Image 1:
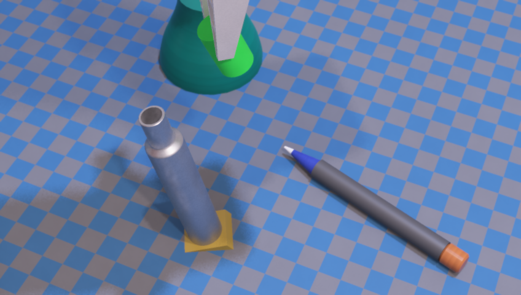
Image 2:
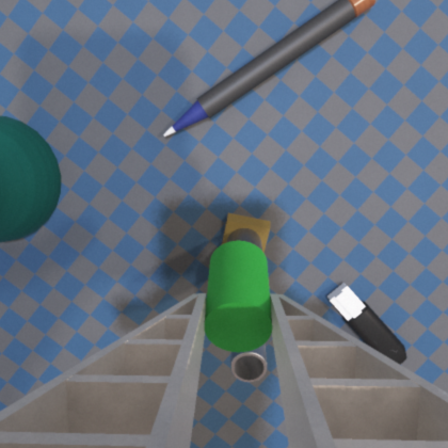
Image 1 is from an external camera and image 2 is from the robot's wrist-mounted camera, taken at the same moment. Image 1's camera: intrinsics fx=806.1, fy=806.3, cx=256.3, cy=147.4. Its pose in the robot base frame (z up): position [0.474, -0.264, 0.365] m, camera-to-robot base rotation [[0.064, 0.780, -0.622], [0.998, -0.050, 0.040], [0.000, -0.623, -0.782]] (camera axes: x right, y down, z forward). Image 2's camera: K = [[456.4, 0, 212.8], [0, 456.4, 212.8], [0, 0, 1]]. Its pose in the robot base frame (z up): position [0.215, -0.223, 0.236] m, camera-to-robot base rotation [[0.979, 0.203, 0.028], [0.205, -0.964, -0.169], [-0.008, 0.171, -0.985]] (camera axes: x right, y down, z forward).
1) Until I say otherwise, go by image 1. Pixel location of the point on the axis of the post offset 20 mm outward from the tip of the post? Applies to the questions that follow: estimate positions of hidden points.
(137, 85)

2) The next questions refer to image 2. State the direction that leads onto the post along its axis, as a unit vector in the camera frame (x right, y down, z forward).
[0.05, -0.36, 0.93]

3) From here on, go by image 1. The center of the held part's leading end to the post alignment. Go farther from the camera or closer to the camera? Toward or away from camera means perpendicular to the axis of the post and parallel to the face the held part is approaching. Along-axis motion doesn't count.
closer

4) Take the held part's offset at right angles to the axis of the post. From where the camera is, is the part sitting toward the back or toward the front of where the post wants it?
back

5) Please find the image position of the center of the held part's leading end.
(236, 63)

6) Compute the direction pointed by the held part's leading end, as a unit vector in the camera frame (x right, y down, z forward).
[0.36, 0.54, 0.76]

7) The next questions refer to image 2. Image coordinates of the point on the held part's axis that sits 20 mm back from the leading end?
(238, 314)

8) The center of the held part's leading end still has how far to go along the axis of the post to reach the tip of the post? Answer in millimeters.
9.4 mm

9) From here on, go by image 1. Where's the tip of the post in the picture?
(151, 115)

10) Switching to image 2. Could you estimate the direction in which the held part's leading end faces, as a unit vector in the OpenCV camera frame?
[0.05, -0.51, 0.86]

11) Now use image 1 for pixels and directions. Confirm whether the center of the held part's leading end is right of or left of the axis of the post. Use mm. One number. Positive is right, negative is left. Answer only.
+43.0

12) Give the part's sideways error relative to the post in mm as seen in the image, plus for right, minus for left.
+43.0 mm

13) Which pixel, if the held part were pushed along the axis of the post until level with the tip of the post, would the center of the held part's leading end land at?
(241, 77)

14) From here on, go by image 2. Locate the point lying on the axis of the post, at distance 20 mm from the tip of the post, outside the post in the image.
(250, 414)

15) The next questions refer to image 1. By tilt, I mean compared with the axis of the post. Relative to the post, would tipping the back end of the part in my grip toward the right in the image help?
Yes

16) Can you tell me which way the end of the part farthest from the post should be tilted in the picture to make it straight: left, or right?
Right

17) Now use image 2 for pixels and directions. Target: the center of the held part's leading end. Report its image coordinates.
(238, 263)

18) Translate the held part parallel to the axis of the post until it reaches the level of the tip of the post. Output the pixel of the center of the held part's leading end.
(238, 249)

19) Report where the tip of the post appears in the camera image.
(248, 367)
